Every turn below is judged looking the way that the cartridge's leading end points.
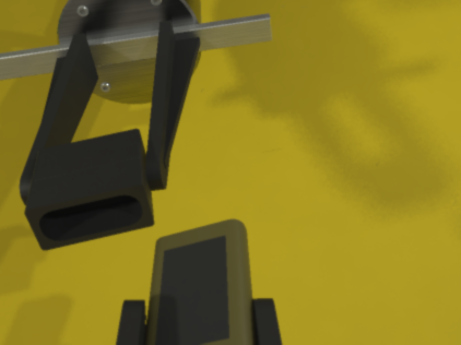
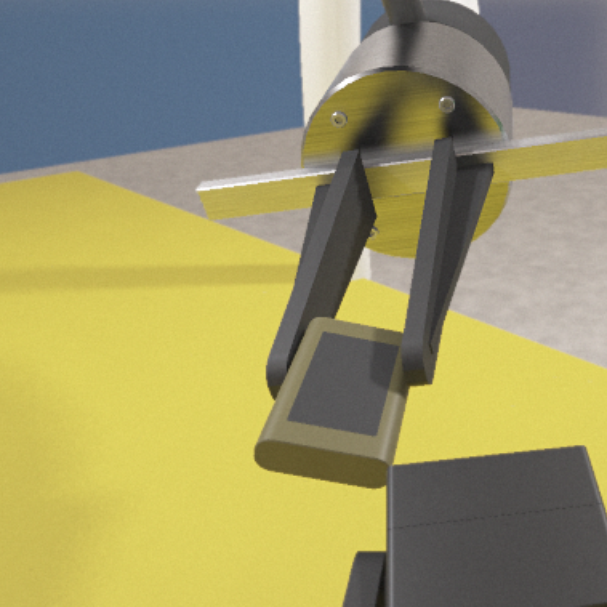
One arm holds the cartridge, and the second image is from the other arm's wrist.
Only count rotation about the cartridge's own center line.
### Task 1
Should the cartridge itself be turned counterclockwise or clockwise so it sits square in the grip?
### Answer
clockwise
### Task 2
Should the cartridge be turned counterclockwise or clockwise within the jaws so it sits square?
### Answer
clockwise
